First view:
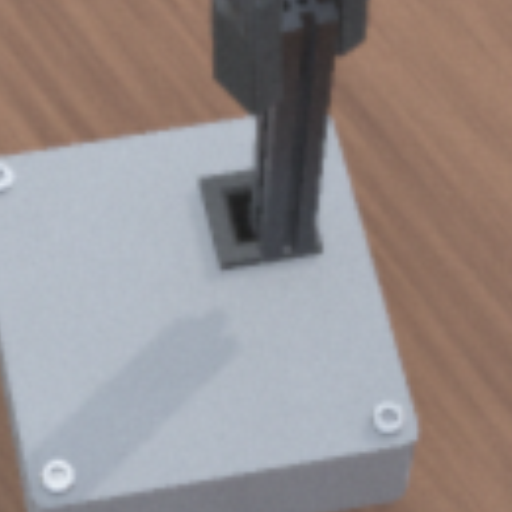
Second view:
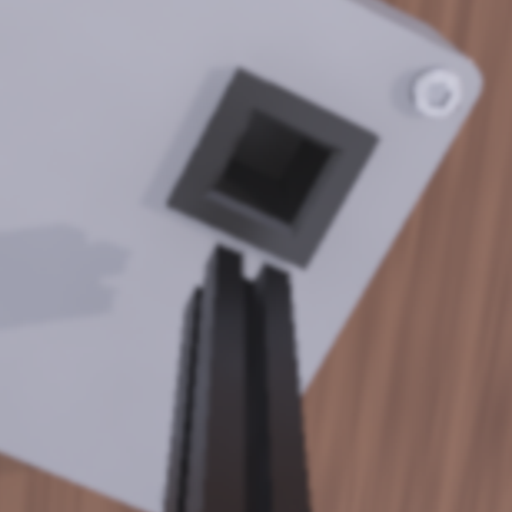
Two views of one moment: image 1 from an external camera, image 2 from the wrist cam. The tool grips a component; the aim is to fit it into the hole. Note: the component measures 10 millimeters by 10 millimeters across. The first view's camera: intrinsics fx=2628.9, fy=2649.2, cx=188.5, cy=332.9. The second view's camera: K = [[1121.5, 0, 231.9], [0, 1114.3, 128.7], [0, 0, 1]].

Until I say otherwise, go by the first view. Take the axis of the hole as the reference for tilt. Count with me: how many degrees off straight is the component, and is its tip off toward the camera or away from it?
4 degrees, away from the camera.
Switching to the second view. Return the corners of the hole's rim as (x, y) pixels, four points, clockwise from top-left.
(254,115), (334,154), (291,229), (212,192)
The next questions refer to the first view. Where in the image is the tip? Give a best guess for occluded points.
(281,237)
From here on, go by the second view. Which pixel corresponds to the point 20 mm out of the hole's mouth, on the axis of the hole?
(287,229)
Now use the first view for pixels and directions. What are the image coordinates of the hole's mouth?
(260,212)
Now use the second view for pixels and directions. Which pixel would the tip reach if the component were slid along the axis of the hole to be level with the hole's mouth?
(233,257)
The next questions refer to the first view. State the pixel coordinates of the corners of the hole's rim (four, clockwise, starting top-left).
(226,192), (283,182), (296,231), (238,241)
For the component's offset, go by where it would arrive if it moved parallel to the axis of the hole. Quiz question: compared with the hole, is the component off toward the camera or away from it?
Toward it
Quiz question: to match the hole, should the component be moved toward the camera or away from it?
Away from it
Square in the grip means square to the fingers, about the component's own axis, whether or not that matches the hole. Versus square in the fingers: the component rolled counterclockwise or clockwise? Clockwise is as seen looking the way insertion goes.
clockwise
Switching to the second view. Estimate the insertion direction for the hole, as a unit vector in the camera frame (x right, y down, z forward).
[-0.04, -0.28, 0.96]
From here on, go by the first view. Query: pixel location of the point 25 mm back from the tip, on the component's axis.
(287,173)
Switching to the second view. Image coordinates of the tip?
(237,290)
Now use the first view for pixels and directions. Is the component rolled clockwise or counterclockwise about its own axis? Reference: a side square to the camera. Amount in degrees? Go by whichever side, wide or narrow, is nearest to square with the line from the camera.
20° counterclockwise
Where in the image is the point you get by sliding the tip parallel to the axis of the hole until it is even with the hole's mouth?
(278,265)
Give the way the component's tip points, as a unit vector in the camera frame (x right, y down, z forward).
[-0.01, 0.44, 0.90]
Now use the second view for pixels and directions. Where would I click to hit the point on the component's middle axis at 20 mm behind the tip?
(236,376)
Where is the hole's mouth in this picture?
(273,173)
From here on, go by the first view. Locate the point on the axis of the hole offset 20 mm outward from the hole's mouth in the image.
(265,155)
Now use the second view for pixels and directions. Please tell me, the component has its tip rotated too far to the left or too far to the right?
Too far to the right.
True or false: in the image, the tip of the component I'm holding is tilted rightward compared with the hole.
True
